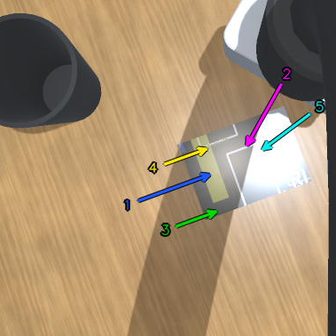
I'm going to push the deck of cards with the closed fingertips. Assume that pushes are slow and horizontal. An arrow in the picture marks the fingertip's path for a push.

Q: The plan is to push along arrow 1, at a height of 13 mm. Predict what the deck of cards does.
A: It slides along with almost no turn.

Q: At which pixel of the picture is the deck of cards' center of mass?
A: (244, 162)

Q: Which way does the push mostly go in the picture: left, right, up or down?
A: right
